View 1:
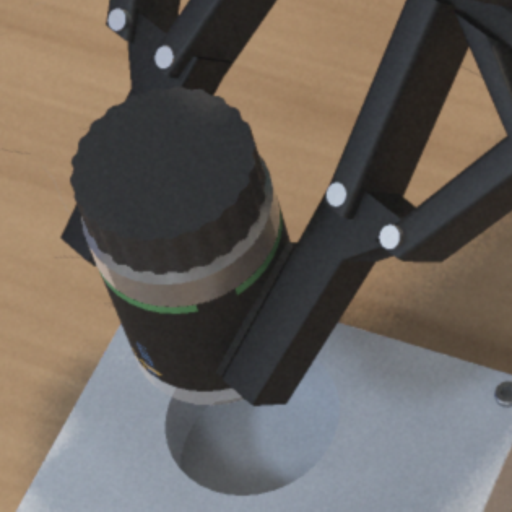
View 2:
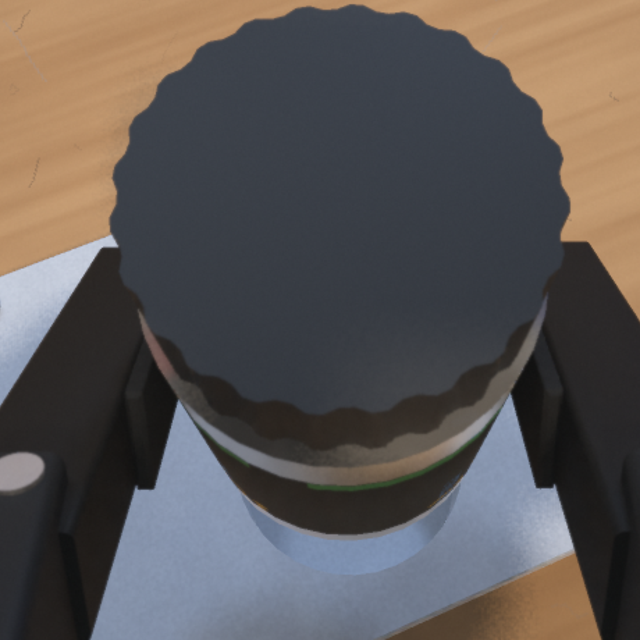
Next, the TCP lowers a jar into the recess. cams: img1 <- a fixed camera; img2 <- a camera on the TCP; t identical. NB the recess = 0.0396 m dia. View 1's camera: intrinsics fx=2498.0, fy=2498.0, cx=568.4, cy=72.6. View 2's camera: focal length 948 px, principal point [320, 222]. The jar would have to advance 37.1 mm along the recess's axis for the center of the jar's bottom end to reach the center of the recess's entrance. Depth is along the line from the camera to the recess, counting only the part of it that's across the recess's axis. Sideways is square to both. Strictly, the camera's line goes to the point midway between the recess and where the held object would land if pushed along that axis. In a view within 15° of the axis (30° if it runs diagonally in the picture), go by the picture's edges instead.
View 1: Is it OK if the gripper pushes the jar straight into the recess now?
Yes. It's lined up and straight, so guide it straight in.
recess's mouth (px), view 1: [252, 416]
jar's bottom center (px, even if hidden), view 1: [223, 331]
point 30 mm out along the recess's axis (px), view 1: [228, 348]
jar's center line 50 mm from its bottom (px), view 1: [176, 200]
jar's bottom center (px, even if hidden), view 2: [345, 399]
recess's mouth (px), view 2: [348, 454]
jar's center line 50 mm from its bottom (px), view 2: [340, 254]
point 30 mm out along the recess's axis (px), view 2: [347, 411]
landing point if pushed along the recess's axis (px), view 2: [347, 455]
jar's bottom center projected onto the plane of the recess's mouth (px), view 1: [253, 416]
